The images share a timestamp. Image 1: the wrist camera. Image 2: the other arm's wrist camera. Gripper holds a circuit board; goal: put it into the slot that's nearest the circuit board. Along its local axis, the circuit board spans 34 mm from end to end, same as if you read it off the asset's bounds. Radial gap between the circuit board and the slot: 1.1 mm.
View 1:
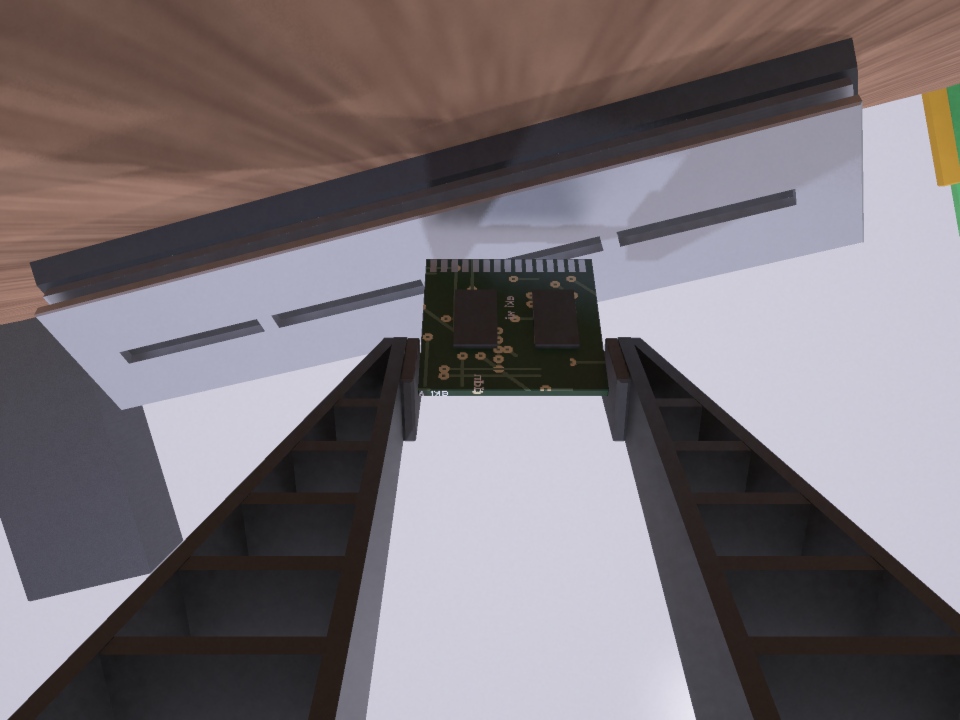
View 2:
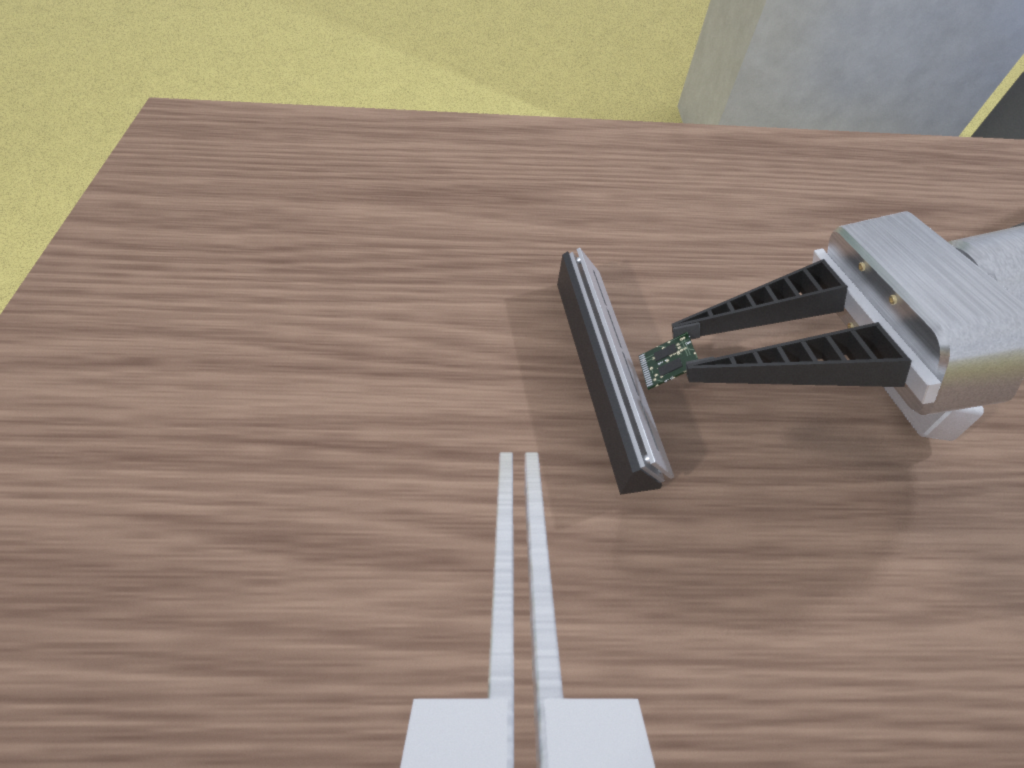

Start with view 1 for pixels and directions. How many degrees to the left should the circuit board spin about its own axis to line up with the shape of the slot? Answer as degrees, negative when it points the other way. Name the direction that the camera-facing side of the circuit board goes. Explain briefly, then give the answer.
Across its leading end, its midline runs from (426, 261) to (591, 261)
Matched to the slot, that would run from (431, 280) to (589, 242)
So it's rolled about 17° to the right
=> +17
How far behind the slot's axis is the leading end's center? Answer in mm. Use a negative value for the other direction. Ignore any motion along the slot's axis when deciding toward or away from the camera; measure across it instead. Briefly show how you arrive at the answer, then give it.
View 1: leading end at (508, 261), slot at (518, 263)
View 2: leading end at (643, 372), slot at (630, 373)
Let g be the gap along the axis, d the offset away from view 1's camera, and s the offset to the right in view 1
s ≈ -1.9 mm
In view 1 it looks -0.4 mm out along the axis: 0.65 g + 0.76 d + 0.01 s = -0.4
In view 2 it looks 7.2 mm out along the axis: 0.98 g - 0.13 d - 0.14 s = 7.2
Solving: g = 6.3 mm, d = -5.9 mm
=> -5.9
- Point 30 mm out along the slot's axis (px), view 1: (523, 373)
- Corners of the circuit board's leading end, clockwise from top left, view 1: (426, 258), (591, 258), (590, 264), (426, 264)
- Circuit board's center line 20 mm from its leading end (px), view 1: (511, 335)
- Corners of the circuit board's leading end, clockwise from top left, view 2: (638, 355), (639, 357), (648, 390), (647, 388)
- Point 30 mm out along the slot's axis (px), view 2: (675, 351)
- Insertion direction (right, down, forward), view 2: [-0.82, 0.43, 0.38]
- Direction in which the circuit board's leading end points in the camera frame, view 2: [-0.82, 0.43, 0.38]
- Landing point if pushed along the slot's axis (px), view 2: (633, 376)
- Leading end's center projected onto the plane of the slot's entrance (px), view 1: (508, 240)
